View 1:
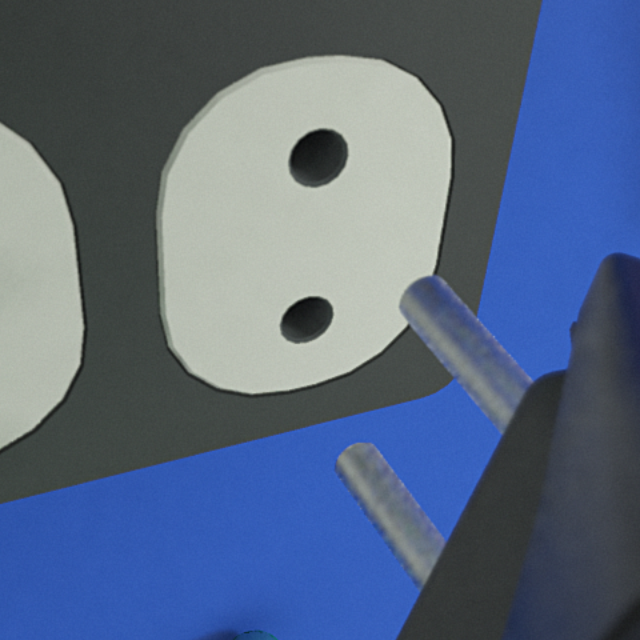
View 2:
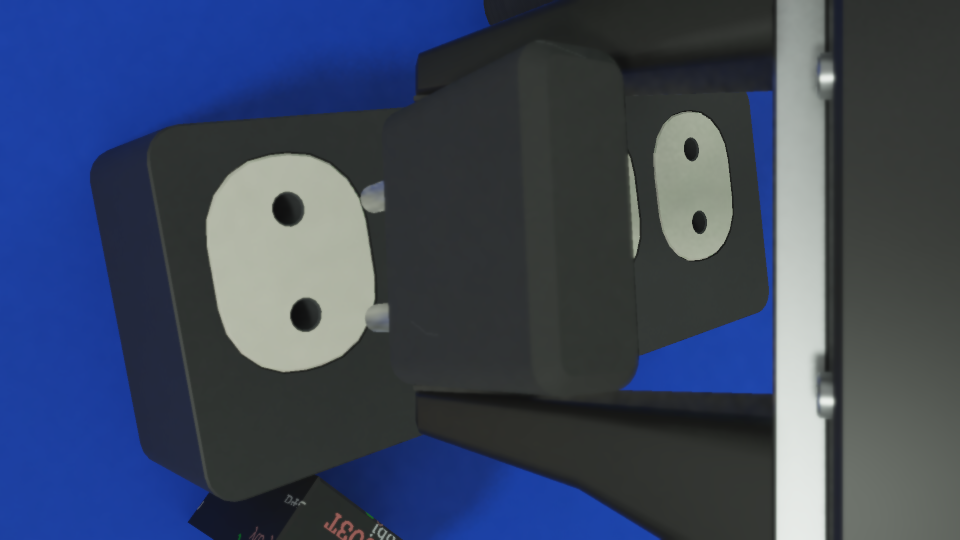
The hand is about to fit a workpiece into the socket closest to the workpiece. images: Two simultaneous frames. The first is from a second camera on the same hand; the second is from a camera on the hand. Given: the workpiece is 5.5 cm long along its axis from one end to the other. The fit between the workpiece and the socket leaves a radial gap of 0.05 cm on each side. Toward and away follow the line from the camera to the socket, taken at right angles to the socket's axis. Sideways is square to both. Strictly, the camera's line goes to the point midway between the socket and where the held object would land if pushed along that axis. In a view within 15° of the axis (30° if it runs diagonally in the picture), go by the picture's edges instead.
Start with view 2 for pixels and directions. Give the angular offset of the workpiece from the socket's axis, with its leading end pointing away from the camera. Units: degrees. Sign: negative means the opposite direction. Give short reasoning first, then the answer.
If it were straight, the workpiece would be seen about 31° from end-on
It's seen about 26° from end-on
Its back end leans 31 - 26 = 5° toward the camera, so its leading end points away from the camera
=> 5
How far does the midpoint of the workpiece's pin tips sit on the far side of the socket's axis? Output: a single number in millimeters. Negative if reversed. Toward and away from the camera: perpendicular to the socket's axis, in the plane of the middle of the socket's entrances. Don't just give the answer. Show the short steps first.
View 2: leading end at (373, 258), socket at (297, 262)
View 1: leading end at (383, 379), socket at (312, 244)
Let g be the gap along the axis, d the offset away from view 2's camera, and s the offset downward in view 2
s ≈ -0.4 mm
In view 2 it looks 11.9 mm out along the axis: 0.44 g + 0.9 d = 11.9
In view 1 it looks 12.7 mm out along the axis: 0.65 g - 0.52 d - 0.55 s = 12.7
Solving: g = 21.4 mm, d = 2.8 mm
=> 2.8
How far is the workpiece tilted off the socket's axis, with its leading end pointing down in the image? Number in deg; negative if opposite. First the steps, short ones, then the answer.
Leading end at (373, 258)
50 mm back along its center line: (566, 219)
If it were straight, that would be at (601, 254)
The difference has a component of 34.8 px up in the image
At about 8.91 px/mm, that's 34.8 / 8.91 = 3.9 mm
Its back end leans asin(3.9 / 50) = 4° that way, so its leading end points down in the image
=> 4
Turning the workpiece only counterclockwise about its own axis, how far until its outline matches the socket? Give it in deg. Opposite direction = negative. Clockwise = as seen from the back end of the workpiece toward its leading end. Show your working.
Across its leading end, its midline runs from (371, 186) to (376, 331)
Matched to the socket, that would run from (359, 187) to (388, 329)
So it's rolled about 10° clockwise
=> 10
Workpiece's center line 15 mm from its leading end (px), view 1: (480, 502)
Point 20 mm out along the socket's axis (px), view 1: (404, 363)
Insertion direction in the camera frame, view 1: [-0.51, -0.64, 0.58]
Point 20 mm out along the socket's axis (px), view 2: (353, 261)
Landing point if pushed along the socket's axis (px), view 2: (311, 259)
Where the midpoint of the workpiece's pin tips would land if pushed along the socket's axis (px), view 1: (285, 247)
